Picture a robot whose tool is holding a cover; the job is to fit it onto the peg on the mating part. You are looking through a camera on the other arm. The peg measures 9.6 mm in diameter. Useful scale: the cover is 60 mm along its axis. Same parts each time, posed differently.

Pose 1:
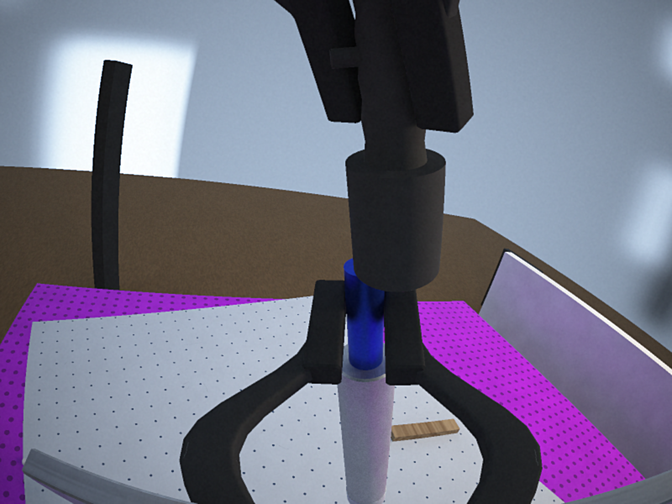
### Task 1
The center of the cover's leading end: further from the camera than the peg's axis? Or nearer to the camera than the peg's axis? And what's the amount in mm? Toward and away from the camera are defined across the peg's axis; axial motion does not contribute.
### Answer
4.0 mm nearer
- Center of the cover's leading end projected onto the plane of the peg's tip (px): [396, 274]

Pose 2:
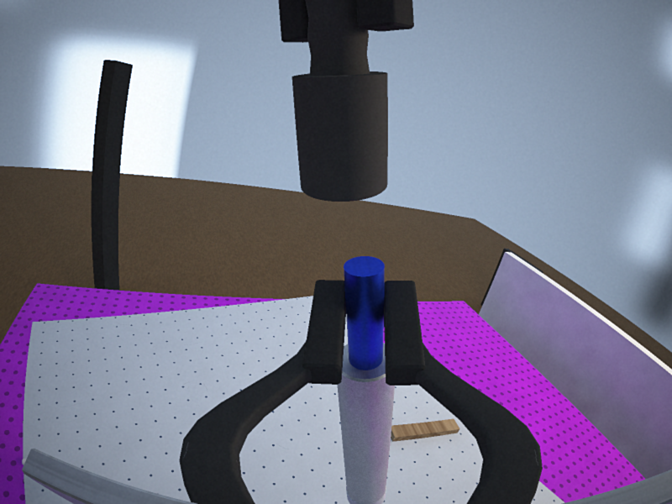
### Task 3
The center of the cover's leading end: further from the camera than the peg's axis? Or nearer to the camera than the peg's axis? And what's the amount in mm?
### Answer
3.1 mm further
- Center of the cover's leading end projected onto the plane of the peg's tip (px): [348, 260]

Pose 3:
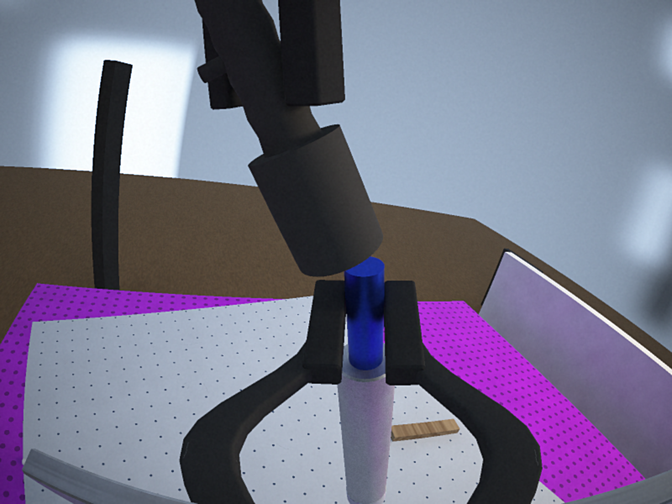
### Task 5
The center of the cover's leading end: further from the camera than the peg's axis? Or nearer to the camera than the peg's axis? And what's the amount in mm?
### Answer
5.8 mm nearer
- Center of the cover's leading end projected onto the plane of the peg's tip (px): [342, 280]

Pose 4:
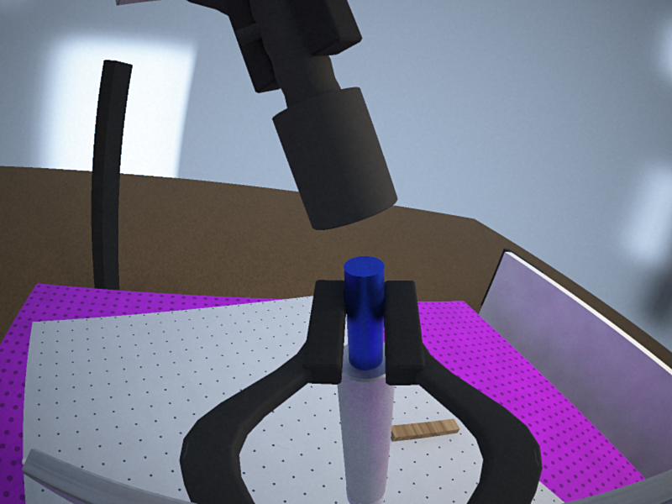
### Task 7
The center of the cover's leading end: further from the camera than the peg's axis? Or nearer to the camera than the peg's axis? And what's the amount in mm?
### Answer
2.4 mm nearer
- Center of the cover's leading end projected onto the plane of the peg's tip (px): [357, 271]

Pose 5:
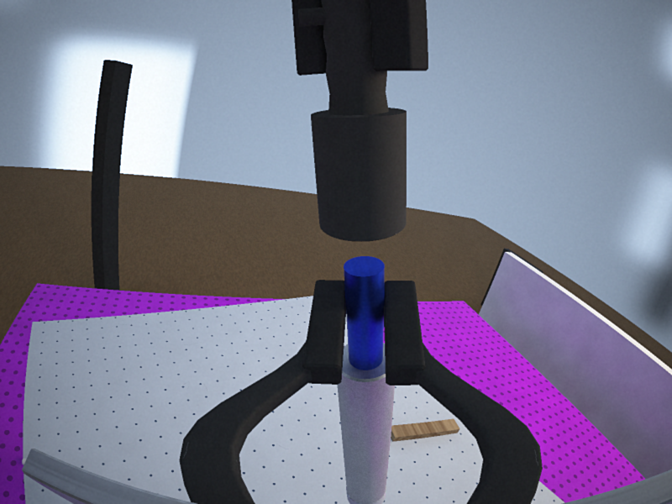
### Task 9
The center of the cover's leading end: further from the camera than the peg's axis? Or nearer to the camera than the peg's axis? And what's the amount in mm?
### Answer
0.0 mm
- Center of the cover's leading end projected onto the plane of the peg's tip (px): [364, 265]

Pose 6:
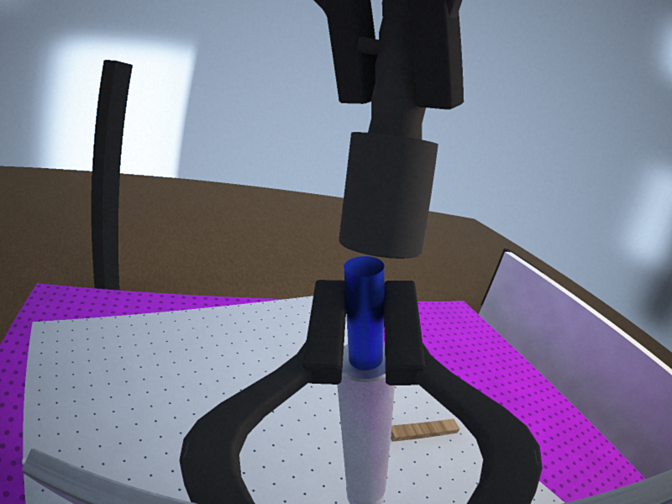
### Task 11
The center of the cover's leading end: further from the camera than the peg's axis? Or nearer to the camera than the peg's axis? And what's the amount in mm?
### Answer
0.2 mm nearer
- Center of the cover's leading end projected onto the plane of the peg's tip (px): [380, 266]

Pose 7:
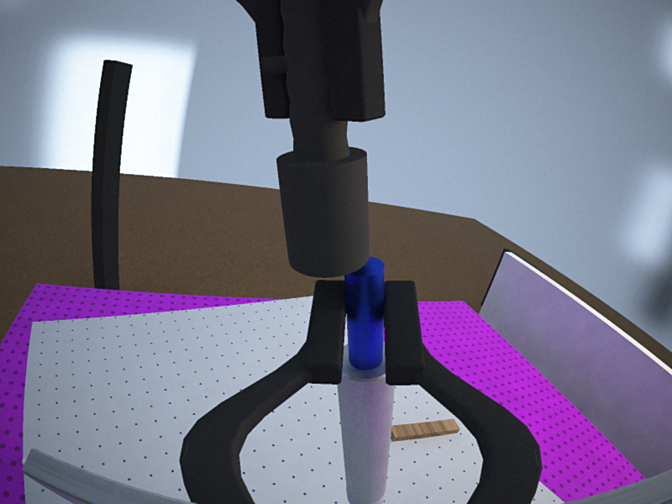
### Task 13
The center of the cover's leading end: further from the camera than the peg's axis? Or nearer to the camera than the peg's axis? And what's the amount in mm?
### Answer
1.6 mm further
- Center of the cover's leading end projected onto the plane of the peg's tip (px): [329, 264]

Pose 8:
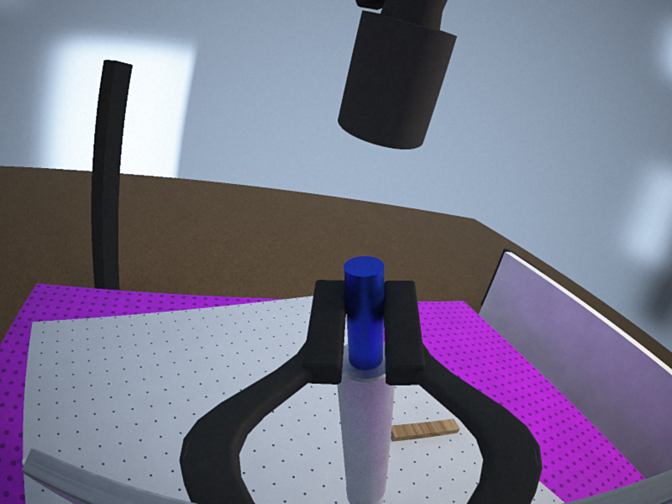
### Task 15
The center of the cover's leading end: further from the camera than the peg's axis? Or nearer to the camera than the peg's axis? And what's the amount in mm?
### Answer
5.4 mm further
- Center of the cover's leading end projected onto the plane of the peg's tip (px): [382, 254]
